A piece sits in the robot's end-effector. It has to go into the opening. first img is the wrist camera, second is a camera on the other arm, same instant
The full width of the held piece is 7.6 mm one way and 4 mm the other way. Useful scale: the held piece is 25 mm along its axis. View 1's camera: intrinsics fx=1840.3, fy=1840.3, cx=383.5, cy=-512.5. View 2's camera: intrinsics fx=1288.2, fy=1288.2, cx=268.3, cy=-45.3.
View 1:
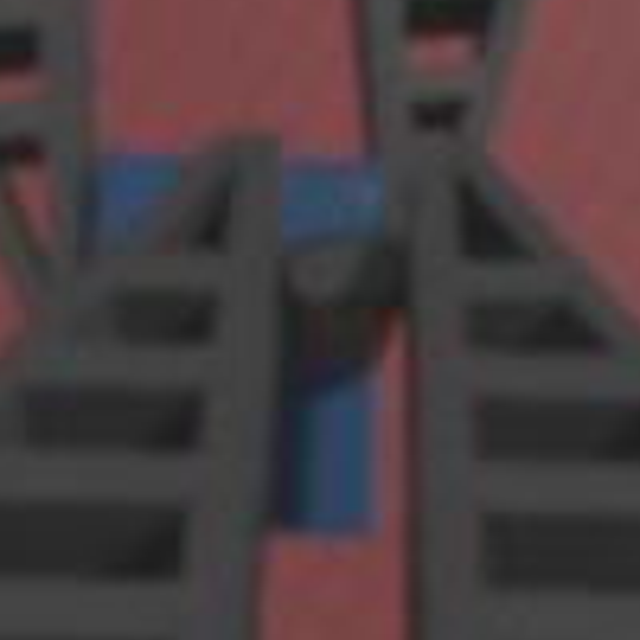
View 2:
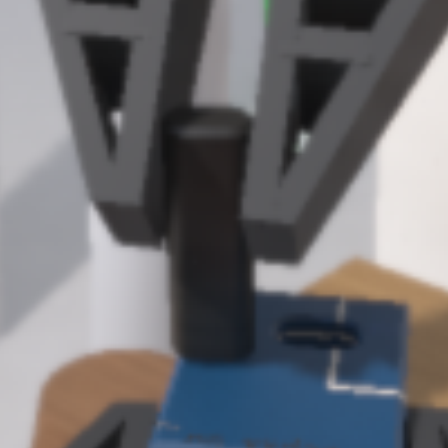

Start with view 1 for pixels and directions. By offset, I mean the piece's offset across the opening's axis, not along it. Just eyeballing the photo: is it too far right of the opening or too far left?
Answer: It's too far right.

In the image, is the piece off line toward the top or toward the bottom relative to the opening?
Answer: Toward the top

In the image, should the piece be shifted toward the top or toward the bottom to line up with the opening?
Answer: Toward the bottom

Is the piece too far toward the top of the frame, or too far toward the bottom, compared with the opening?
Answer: Too far toward the top

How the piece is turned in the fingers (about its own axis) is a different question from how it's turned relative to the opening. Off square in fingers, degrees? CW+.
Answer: -5°

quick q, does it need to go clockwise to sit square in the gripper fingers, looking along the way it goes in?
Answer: yes

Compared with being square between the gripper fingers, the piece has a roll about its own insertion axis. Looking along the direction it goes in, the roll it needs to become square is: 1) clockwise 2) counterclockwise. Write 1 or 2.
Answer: 1

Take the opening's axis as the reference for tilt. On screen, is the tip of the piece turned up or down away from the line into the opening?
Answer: down

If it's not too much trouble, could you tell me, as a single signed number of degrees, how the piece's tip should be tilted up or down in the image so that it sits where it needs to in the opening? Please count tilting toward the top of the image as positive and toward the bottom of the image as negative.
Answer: +9°
